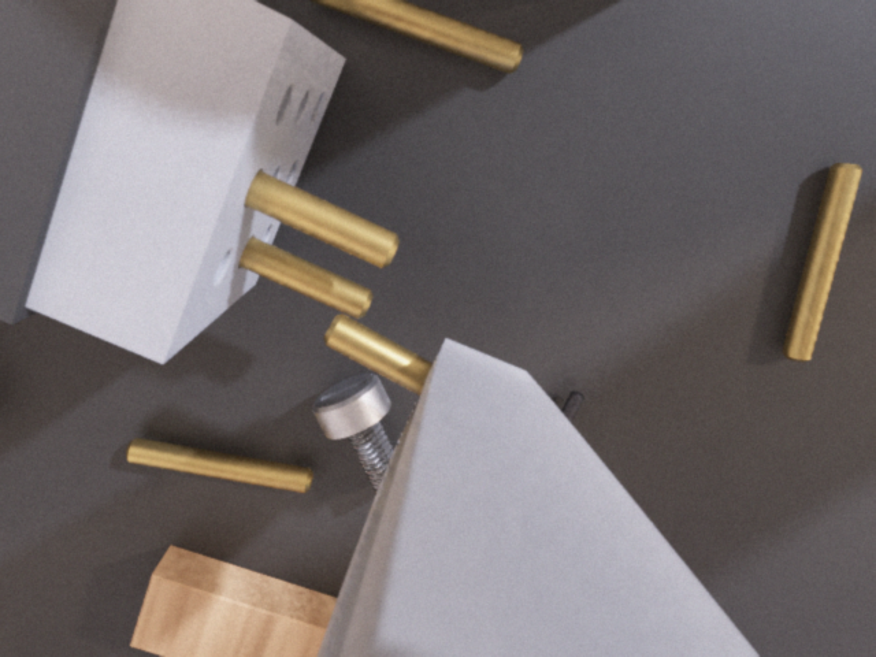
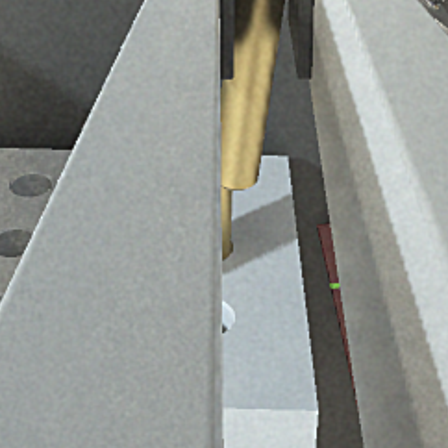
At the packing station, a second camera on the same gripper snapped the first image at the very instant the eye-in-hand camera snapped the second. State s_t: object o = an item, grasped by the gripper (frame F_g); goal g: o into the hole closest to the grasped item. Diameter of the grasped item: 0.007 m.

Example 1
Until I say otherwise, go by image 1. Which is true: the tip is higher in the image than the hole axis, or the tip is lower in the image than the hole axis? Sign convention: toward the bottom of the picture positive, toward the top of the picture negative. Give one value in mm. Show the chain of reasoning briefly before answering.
Tip at (329, 326), hole at (223, 266)
Gap along the axis ≈ 22.8 mm
Pushed straight in, it lands at (220, 278)
Its miss has a component of 12.2 px toward the bottom of the picture
Scale that way ≈ 5.22 px/mm
Offset = 12.2 / 5.22 = 2.3 mm
=> +2.3

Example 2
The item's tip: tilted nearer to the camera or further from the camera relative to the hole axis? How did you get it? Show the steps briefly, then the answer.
Tip at (329, 326)
20 mm back along its center line: (417, 374)
If it were straight, that would be at (421, 367)
The difference has a component of 0.3 px further from the camera
At about 0.62 px/mm, that's 0.3 / 0.62 = 0.5 mm
Its rear end leans asin(0.5 / 20) = 1° that way, so its tip points nearer to the camera
=> nearer

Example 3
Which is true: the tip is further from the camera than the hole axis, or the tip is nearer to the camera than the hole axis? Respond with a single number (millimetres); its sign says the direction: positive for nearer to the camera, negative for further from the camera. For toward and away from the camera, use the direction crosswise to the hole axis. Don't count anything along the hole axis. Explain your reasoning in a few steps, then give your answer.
Image 1: tip at (329, 326), hole at (223, 266)
Image 2: tip at (233, 181), hole at (208, 316)
Let g be the gap along the axis, d the offset away from image 1's camera, and s the offset downward in image 1
s ≈ 2.3 mm
In image 1 it looks 22.8 mm out along the axis: 0.98 g + 0.19 d = 22.8
In image 2 it looks 18.1 mm out along the axis: 0.76 g + 0.62 d - 0.2 s = 18.1
Solving: g = 22.9 mm, d = 1.9 mm
=> -1.9

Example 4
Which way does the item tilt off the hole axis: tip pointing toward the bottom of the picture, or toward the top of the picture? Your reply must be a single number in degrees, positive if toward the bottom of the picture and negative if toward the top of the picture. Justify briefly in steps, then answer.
Tip at (329, 326)
20 mm back along its center line: (417, 374)
If it were straight, that would be at (421, 367)
The difference has a component of 8.1 px toward the bottom of the picture
At about 4.97 px/mm, that's 8.1 / 4.97 = 1.6 mm
Its rear end leans asin(1.6 / 20) = 5° that way, so its tip points toward the top of the picture
=> -5
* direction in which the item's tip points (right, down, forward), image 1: [-0.86, -0.48, -0.15]
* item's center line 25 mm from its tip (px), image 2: (255, 25)
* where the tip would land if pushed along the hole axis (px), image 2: (227, 310)

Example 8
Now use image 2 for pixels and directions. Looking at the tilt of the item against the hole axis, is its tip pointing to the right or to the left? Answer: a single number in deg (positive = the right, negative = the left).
-5

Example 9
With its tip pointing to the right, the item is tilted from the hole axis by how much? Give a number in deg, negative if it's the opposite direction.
-5
